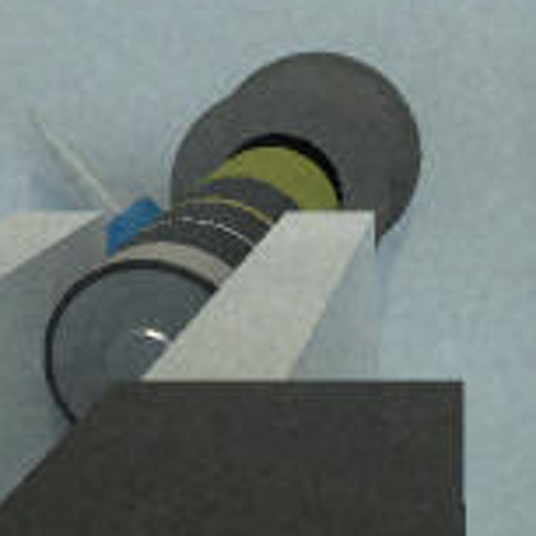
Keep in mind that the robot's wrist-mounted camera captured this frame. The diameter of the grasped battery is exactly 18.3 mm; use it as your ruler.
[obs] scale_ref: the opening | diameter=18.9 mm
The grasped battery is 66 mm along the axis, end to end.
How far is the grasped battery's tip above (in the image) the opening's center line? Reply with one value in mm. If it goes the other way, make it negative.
0.8

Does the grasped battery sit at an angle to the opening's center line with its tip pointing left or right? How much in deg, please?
Left, 1 degree

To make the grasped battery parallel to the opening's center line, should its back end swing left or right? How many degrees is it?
Left, 1 degree

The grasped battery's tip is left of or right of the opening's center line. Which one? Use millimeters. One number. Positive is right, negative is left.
1.9

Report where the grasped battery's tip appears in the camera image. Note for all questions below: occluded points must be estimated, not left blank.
(272, 212)

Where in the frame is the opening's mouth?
(279, 196)

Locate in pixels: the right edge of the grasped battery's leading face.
(339, 212)

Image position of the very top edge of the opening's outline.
(277, 133)

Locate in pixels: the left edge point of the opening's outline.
(216, 196)

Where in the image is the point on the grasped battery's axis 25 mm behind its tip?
(237, 255)

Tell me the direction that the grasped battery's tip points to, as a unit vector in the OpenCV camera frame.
[-0.02, -0.22, 0.98]

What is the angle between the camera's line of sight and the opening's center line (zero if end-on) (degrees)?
15 degrees

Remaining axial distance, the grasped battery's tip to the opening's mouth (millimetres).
Can't tell exactly when looking along the axis: about 11 to 32 mm. A side view would settle it.

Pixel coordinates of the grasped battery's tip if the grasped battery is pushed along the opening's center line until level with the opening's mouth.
(292, 190)

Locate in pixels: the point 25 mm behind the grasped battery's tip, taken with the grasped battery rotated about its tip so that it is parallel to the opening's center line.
(233, 255)
